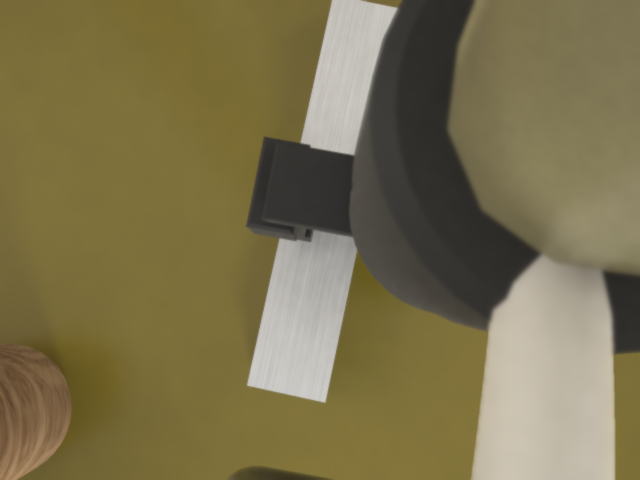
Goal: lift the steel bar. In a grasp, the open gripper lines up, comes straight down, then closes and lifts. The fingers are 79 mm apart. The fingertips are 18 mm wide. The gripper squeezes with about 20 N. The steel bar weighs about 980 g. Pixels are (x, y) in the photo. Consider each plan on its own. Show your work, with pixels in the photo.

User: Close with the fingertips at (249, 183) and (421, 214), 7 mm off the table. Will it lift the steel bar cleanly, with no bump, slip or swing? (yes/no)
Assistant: Way in: clear.
The fingers overlap it by 15 mm from their tips.
Width at the pads: 33 mm
Once gripped, the pads press on it head-on.
Weight: about 980 g
Center of mass: (329, 196), 1 mm horizontally from the middle of where it's gripped
The pads can hold that.
Answer: yes

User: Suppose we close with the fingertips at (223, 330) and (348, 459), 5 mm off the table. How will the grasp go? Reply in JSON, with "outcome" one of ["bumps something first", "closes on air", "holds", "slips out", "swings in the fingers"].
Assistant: Way in: clear.
The fingers overlap it by 17 mm from their tips.
They meet a corner or a slope.
That's too steep for friction to hold.
Answer: {"outcome": "slips out"}
